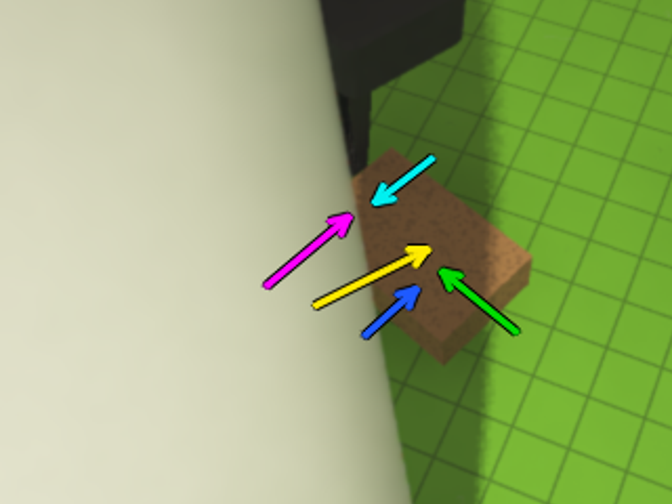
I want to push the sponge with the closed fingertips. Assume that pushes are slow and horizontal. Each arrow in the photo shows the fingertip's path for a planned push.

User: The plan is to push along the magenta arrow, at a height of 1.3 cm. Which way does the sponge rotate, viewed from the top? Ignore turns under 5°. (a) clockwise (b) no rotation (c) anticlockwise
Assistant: a
